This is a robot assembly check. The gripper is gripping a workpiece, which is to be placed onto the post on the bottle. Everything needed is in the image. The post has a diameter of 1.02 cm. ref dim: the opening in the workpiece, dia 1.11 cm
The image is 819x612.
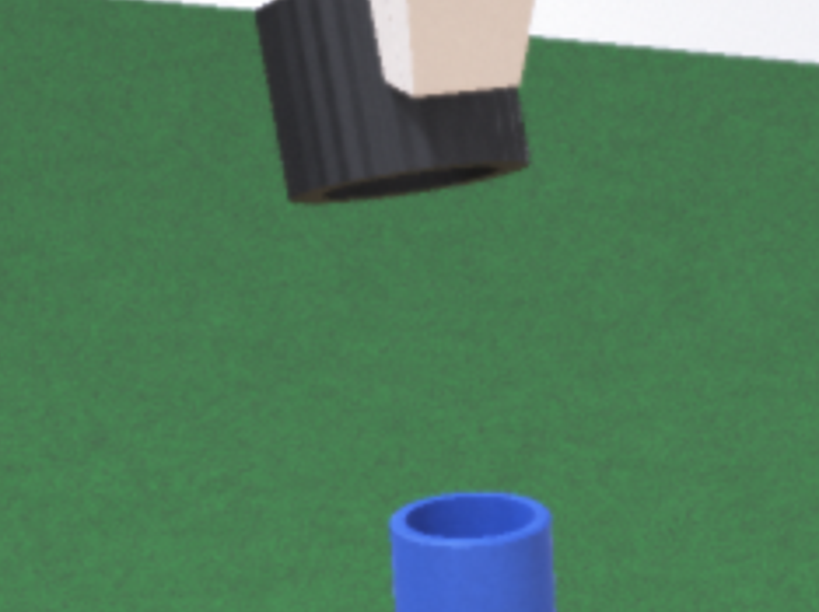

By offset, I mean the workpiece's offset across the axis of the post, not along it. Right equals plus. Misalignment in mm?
-3 mm
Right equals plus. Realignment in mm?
3 mm
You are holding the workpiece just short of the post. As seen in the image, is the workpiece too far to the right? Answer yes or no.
No
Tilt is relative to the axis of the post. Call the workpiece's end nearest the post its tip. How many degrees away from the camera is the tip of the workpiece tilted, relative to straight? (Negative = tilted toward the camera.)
-19.8°
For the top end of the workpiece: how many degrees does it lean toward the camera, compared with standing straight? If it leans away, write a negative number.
-19.8°
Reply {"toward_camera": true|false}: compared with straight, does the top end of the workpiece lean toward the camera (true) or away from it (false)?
{"toward_camera": false}
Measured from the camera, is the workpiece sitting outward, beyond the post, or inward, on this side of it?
Outward
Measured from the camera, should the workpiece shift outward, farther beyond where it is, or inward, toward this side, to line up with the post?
Inward
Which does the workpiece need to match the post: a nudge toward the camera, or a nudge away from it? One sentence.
It needs a nudge toward the camera.
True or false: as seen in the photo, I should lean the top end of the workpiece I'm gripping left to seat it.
False
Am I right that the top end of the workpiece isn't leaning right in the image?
Yes
